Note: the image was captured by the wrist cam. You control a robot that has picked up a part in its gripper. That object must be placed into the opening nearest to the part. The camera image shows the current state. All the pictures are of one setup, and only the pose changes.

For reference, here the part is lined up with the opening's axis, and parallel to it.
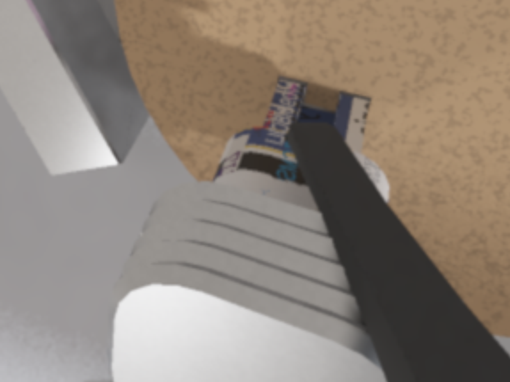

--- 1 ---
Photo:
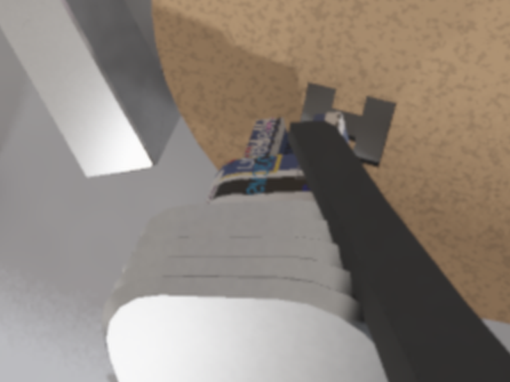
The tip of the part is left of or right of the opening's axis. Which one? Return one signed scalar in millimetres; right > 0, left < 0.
-4.6
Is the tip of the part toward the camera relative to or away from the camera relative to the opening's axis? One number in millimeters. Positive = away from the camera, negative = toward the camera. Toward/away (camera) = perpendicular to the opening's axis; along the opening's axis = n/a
0.2
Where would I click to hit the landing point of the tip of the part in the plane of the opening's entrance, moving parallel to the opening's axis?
[315, 119]
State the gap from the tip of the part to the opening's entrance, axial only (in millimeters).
8.9

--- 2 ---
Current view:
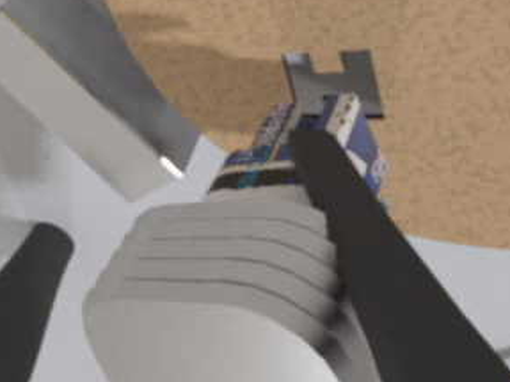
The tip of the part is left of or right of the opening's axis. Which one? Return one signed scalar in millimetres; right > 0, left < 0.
1.0
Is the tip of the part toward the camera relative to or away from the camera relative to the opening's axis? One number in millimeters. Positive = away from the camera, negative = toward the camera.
3.1
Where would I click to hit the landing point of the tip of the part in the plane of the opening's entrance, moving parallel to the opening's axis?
[335, 102]
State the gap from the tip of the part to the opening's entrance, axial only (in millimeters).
7.7

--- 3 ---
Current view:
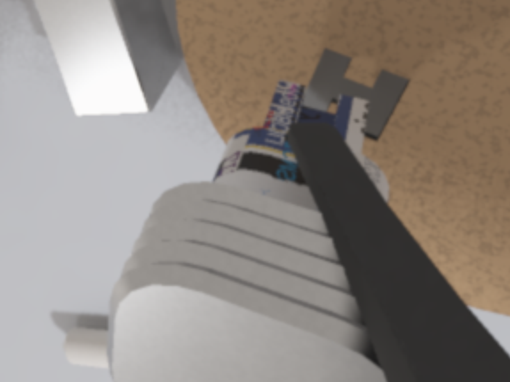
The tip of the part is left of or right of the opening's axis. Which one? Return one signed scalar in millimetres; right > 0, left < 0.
-4.2
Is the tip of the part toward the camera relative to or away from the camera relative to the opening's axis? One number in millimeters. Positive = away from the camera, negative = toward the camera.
-0.6
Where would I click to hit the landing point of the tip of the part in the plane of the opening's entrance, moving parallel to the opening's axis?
[326, 85]
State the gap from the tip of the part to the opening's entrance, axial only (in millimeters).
11.1

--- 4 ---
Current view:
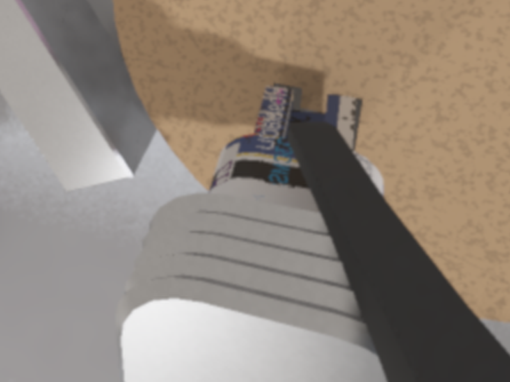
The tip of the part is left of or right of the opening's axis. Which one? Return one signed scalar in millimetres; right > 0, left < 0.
-0.8
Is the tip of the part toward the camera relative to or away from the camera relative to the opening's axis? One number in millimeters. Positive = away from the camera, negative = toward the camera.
-3.5
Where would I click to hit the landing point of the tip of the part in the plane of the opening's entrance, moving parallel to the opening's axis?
[312, 106]
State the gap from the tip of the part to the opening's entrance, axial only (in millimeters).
5.1

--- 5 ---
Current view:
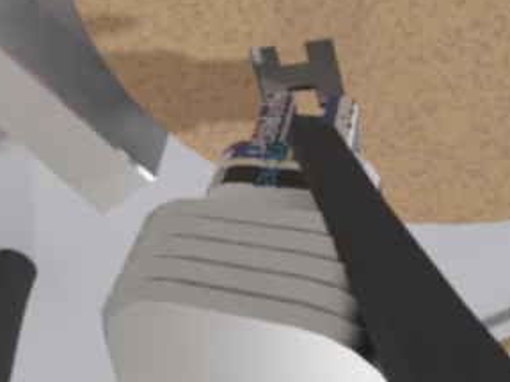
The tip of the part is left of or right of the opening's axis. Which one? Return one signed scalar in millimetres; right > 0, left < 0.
3.1
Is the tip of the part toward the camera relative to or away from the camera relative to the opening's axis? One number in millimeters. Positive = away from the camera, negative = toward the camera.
1.6
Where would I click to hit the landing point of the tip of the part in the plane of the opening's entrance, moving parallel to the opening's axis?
[316, 86]
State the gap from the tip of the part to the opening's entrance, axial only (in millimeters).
11.5
